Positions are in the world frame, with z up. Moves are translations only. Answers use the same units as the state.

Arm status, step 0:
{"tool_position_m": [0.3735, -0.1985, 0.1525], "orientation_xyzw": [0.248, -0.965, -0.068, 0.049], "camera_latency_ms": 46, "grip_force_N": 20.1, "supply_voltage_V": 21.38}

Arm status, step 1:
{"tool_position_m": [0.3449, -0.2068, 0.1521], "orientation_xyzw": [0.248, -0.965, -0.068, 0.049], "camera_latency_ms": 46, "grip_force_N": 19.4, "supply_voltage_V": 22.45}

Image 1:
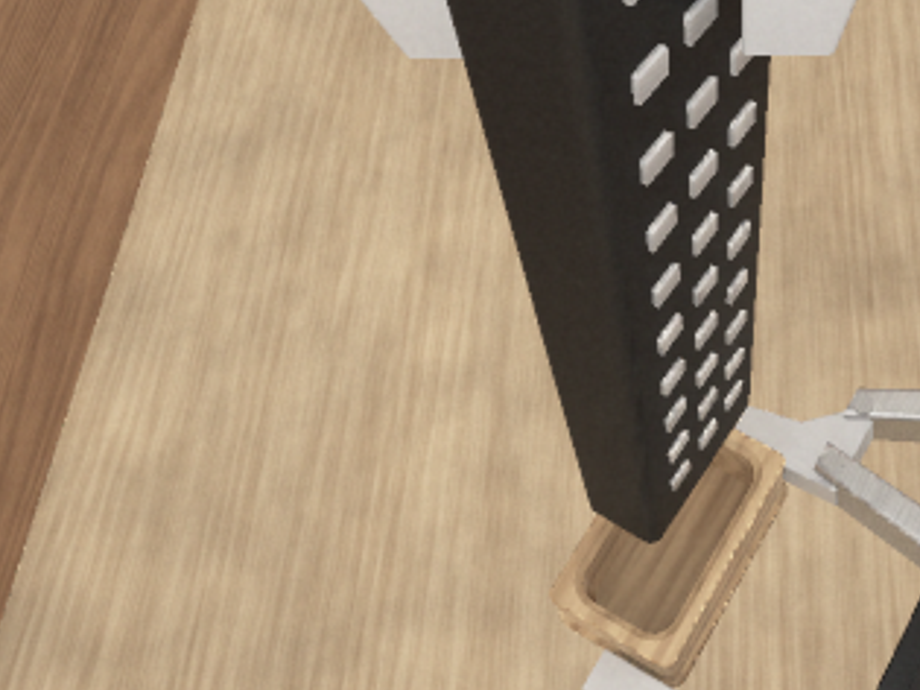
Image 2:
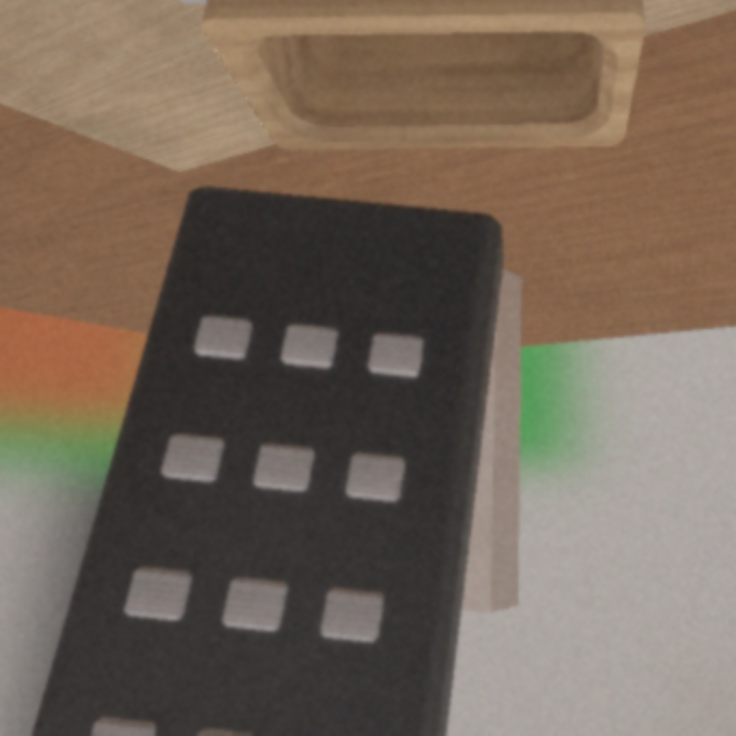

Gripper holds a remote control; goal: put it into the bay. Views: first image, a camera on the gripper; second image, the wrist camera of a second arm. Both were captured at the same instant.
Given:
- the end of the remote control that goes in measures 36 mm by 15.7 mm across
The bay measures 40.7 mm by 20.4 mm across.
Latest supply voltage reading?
22.45 V
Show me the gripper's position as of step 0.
[0.3735, -0.1985, 0.1525]
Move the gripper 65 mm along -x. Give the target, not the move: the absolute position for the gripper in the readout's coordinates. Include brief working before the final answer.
Now at [0.3449, -0.2068, 0.1521]
Move by [-0.0650, 0.0000, 0.0000]
x: 0.3449 - 0.0650 = 0.2799
y: -0.2068 + 0.0000 = -0.2068
z: 0.1521 + 0.0000 = 0.1521
Final answer: [0.2799, -0.2068, 0.1521]
